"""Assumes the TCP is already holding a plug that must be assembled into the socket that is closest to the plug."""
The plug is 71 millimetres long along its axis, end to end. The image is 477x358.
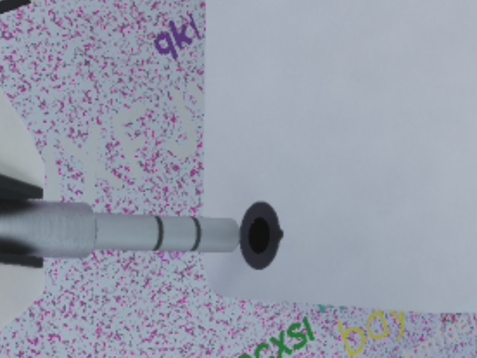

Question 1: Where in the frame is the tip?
[234, 235]
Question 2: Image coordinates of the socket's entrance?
[259, 235]
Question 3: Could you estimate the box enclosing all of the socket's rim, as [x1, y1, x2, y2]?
[248, 217, 270, 253]
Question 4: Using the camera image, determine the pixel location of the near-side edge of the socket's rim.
[270, 235]
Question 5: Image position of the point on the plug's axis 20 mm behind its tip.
[137, 232]
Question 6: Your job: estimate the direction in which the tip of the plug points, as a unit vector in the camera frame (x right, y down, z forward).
[0.93, 0.00, 0.38]
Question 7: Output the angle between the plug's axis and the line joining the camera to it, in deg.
56°
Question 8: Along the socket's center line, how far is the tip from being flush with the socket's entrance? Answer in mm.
3.2 mm
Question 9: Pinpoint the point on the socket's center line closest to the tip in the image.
[244, 235]
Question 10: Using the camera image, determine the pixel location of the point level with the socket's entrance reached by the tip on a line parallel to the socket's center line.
[248, 236]
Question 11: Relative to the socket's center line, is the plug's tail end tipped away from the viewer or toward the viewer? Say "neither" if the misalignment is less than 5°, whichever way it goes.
neither
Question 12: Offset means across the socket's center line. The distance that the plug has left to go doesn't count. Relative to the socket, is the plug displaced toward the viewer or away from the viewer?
Away from the viewer
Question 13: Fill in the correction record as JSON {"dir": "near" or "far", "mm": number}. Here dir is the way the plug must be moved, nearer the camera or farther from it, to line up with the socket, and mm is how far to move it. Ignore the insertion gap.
{"dir": "near", "mm": 3.3}
